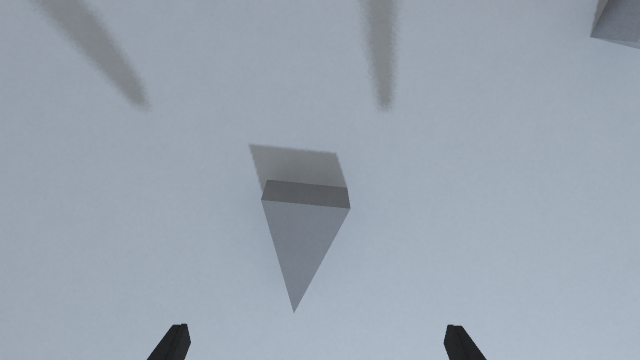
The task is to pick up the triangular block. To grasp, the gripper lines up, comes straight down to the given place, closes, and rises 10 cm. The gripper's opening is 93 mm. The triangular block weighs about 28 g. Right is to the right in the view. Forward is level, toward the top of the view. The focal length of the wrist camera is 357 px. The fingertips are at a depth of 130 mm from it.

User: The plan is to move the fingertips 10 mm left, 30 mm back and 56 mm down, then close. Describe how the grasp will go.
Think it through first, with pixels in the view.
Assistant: Open fingertips: [212, 287] and [384, 288]
Their height above the table: 17 mm
Way in: clear.
The fingers overlap it by 5 mm from their tips.
Width at the pads: 10 mm
Once gripped, the pads press on it about 15° from head-on.
Weight: about 28 g
Center of mass: [302, 232], 32 mm horizontally from the middle of where it's gripped
The pads can hold that.
Answer: It's held firmly, and lifts cleanly.

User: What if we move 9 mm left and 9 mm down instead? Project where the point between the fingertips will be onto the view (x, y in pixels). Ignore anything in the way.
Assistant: [294, 314]

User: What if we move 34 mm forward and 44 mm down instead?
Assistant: [317, 193]

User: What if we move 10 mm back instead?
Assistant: [317, 351]

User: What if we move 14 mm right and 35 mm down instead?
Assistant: [347, 268]

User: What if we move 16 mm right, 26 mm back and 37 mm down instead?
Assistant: [349, 309]

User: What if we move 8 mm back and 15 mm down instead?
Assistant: [317, 316]

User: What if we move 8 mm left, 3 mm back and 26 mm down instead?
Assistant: [299, 288]
